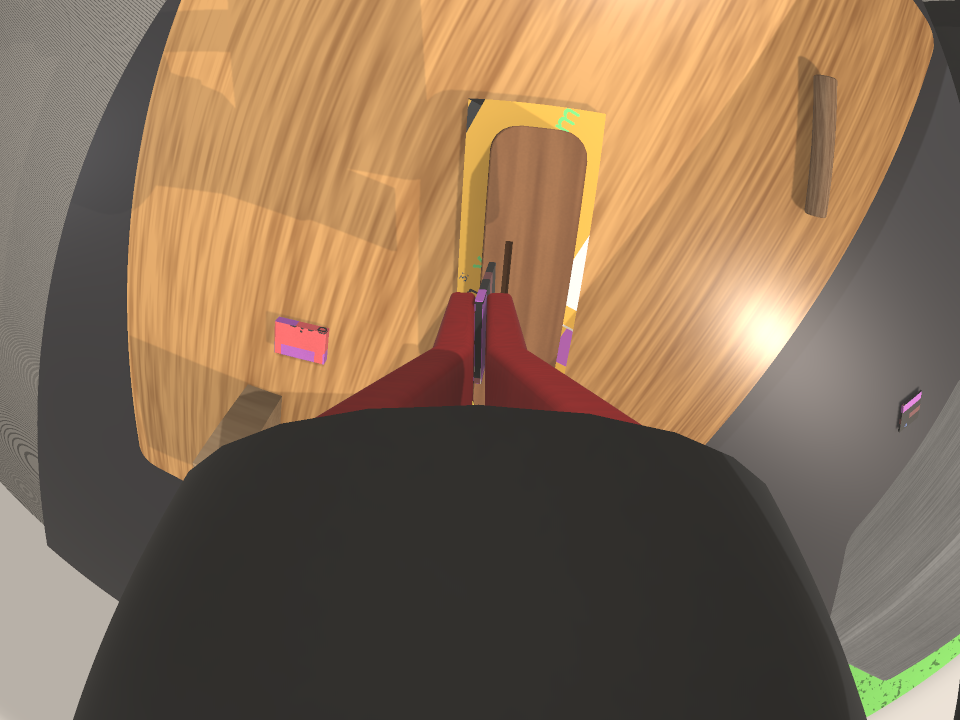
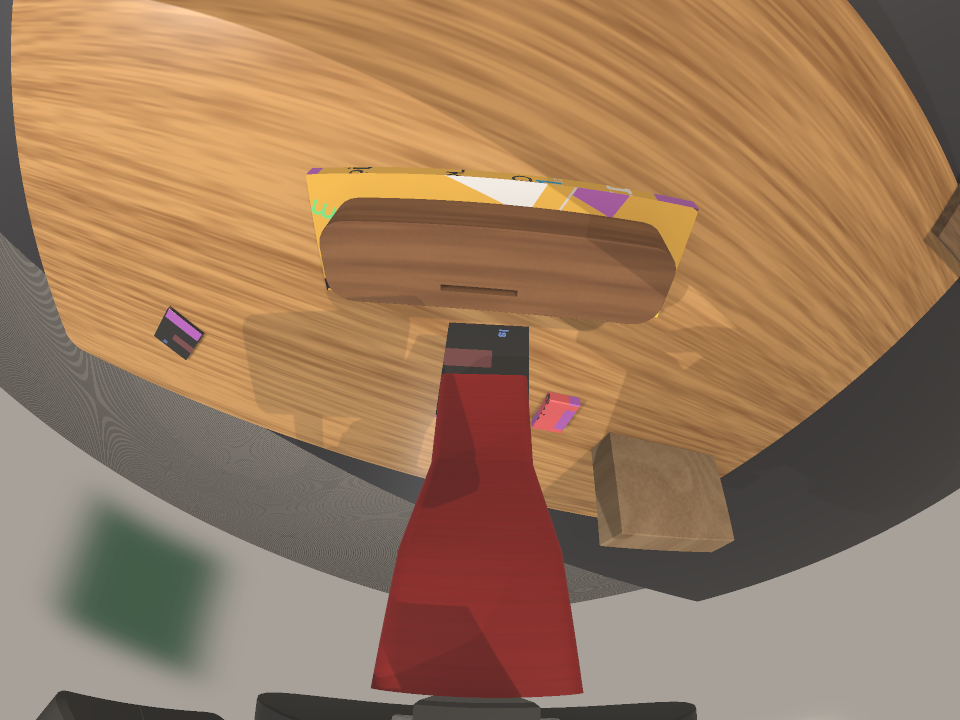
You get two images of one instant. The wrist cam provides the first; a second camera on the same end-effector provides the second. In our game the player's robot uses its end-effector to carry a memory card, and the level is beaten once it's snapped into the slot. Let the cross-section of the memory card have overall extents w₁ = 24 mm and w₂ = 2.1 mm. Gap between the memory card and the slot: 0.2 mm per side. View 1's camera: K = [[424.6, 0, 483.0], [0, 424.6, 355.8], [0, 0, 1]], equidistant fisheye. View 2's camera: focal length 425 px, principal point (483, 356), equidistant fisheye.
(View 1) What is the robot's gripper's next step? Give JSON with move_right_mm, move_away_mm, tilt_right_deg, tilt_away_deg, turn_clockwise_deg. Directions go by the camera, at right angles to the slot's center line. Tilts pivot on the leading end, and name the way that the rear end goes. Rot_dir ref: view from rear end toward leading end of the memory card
{"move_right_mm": 5.4, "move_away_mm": -3.1, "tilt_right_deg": 7, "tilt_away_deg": 1, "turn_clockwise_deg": 3}

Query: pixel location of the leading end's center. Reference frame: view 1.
(491, 297)

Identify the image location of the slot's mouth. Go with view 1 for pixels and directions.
(505, 275)

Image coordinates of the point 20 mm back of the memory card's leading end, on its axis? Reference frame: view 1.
(483, 324)

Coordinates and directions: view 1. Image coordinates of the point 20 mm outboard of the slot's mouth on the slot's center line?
(509, 298)

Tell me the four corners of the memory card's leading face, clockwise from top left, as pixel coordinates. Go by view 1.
(489, 261), (495, 262), (493, 331), (487, 330)

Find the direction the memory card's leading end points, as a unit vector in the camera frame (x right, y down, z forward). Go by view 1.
[0.12, -0.50, 0.86]

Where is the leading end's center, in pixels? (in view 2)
(488, 326)

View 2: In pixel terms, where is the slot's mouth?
(478, 290)

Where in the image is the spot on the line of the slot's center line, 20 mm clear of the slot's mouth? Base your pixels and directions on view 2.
(474, 333)

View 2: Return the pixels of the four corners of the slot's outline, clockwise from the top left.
(440, 284), (517, 290), (517, 296), (440, 290)

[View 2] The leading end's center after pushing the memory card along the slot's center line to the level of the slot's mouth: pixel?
(490, 303)

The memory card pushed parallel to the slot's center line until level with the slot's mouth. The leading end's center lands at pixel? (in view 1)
(490, 285)

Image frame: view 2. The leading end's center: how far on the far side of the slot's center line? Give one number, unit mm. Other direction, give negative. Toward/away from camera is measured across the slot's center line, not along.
4.8

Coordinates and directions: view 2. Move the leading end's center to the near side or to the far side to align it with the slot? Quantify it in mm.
near side, 4.8 mm

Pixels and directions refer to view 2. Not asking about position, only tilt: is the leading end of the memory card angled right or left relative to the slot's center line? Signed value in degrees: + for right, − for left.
0
